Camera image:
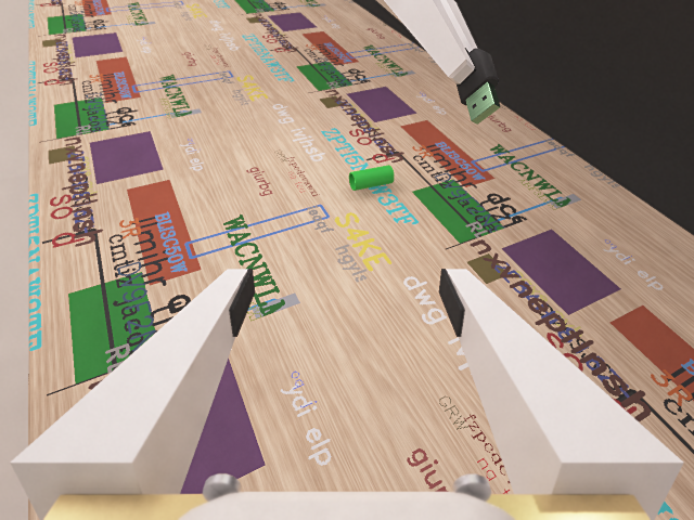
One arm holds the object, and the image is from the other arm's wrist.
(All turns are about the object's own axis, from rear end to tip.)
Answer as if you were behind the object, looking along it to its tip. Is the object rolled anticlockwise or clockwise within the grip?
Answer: Clockwise

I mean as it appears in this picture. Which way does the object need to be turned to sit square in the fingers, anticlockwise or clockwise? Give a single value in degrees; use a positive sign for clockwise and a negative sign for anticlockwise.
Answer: 7

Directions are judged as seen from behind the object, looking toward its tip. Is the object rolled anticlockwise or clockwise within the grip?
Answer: Clockwise
